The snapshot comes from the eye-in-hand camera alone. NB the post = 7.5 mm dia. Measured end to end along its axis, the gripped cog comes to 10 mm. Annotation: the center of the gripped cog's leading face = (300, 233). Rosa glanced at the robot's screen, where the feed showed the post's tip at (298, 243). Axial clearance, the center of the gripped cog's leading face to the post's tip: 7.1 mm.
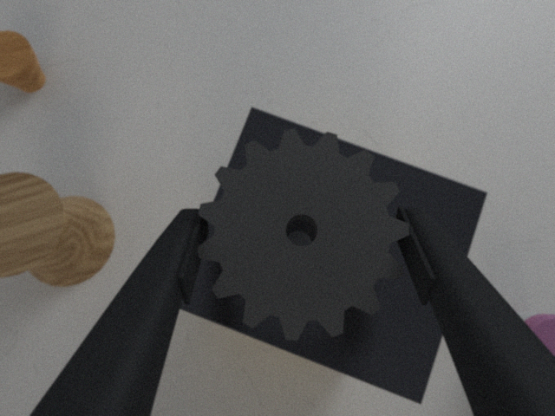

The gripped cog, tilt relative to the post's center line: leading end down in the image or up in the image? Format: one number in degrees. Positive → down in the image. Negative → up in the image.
2

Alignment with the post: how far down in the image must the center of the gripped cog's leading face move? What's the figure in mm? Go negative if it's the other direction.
2.6

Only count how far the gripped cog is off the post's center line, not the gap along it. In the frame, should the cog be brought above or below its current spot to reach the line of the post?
Below
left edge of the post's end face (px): (285, 243)
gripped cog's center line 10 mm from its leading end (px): (301, 230)
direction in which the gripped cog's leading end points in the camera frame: [0.03, 0.15, 0.99]
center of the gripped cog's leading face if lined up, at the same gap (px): (299, 242)
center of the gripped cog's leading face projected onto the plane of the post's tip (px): (299, 234)
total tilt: 2 degrees
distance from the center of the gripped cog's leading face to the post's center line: 2.6 mm
